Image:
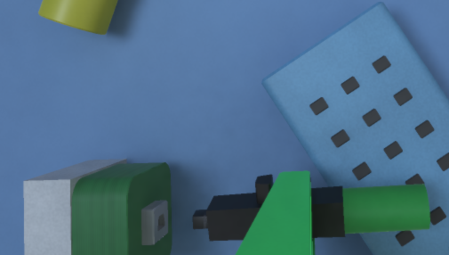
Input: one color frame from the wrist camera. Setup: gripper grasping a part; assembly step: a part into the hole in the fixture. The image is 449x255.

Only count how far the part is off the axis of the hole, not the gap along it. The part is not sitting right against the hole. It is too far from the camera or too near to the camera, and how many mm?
Too near to the camera, by 13 mm.
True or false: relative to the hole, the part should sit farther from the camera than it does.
True
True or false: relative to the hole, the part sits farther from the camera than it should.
False
